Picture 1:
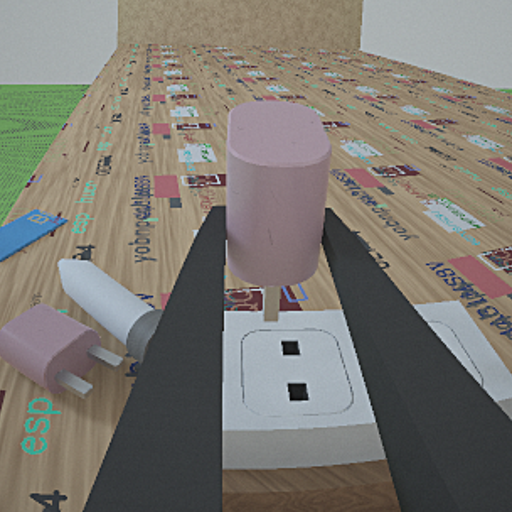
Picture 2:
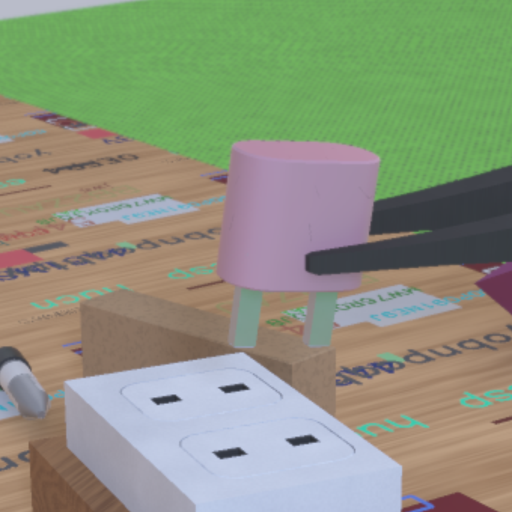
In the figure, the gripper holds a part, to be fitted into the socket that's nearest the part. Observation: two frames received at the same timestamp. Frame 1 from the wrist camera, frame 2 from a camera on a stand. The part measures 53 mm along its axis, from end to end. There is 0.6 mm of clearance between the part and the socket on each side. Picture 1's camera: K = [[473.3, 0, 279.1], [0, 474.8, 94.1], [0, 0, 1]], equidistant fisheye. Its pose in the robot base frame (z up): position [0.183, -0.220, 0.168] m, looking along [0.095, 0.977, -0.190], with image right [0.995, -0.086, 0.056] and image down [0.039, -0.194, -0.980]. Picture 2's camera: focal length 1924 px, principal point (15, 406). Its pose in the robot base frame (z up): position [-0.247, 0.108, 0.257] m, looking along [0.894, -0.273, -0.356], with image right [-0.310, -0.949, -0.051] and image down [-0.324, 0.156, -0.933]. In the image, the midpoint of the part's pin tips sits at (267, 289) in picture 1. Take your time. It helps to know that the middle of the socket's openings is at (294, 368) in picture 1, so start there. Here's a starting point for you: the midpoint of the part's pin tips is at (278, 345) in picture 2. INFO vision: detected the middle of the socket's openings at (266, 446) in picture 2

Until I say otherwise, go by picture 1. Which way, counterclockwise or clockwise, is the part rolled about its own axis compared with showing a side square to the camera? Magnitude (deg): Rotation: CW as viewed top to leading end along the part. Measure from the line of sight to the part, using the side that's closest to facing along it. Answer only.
counterclockwise, 5.5°
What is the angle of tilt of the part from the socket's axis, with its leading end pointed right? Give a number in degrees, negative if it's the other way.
-0.3
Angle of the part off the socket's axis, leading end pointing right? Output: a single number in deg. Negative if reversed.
-0.3
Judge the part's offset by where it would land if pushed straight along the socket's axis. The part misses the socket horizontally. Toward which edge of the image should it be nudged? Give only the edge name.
right
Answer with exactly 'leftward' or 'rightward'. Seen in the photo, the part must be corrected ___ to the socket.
rightward
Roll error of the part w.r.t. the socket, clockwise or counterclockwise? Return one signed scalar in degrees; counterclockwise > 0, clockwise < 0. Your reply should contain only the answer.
0.0
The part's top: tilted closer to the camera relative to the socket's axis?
yes
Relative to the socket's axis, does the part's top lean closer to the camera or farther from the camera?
closer
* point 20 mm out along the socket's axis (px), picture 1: (298, 324)
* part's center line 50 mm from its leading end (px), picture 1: (276, 137)
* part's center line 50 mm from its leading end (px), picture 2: (304, 160)
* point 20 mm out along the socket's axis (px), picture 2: (265, 379)
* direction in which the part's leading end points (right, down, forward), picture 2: [-0.09, 0.94, 0.33]
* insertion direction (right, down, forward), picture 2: [0.05, 0.93, 0.36]
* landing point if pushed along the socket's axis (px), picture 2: (279, 460)
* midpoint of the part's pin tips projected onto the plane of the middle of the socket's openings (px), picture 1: (263, 367)
